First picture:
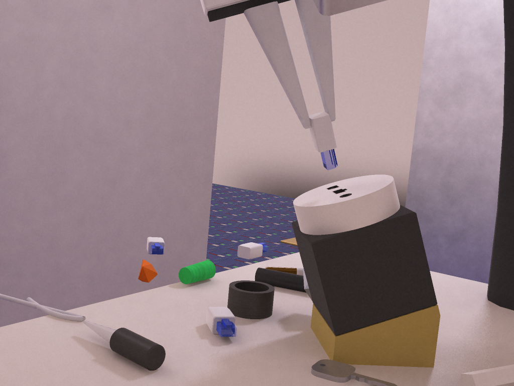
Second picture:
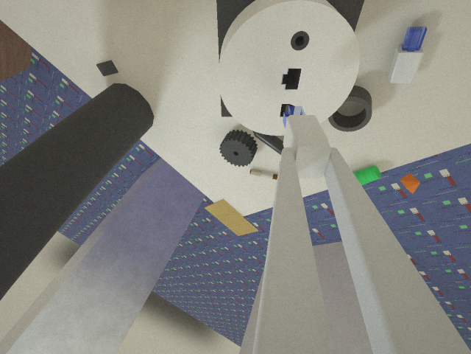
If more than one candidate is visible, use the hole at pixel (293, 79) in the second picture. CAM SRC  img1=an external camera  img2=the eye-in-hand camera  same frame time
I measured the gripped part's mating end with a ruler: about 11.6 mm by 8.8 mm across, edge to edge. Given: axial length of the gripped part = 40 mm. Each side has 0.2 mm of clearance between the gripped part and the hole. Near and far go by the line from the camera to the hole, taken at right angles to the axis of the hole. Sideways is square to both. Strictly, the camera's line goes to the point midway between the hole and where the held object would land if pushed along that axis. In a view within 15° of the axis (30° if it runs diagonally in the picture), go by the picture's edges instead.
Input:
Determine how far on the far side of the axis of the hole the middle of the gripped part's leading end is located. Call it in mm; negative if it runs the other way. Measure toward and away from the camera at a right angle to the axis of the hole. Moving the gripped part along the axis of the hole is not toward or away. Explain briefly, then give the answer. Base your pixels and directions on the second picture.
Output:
The second picture: tip at (293, 116), hole at (293, 79)
The first picture: tip at (329, 167), hole at (338, 191)
Let g be the gap along the axis, d the offset away from the second picture's camera, and s the offset to the right in the second picture
s ≈ -5.2 mm
In the second picture it looks 17.4 mm out along the axis: 0.49 g + 0.87 d + 0.03 s = 17.4
In the first picture it looks 18.7 mm out along the axis: 0.98 g + 0.17 d - 0.12 s = 18.7
Solving: g = 16.6 mm, d = 10.9 mm
Final answer: 10.9

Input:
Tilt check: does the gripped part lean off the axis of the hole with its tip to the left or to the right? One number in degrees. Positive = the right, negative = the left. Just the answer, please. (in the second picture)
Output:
-3

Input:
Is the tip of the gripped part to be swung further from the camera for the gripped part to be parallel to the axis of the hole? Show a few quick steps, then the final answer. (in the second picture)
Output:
If it were straight, the gripped part would be seen about 36° from end-on
It's seen about 30° from end-on
Its tail end leans 36 - 30 = 6° nearer to the camera, so its tip points further from the camera
Final answer: no

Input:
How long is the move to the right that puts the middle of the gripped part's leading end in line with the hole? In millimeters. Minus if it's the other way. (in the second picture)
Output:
5.2

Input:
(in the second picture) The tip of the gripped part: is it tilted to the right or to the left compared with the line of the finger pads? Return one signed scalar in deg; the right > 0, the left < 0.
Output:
0
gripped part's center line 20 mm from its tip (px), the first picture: (324, 141)
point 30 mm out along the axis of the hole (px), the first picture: (328, 151)
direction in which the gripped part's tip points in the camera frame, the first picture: [0.24, 0.93, 0.28]
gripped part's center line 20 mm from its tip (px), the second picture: (301, 136)
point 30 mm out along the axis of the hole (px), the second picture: (303, 110)
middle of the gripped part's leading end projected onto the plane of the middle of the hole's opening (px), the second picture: (288, 99)
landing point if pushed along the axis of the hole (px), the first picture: (335, 188)
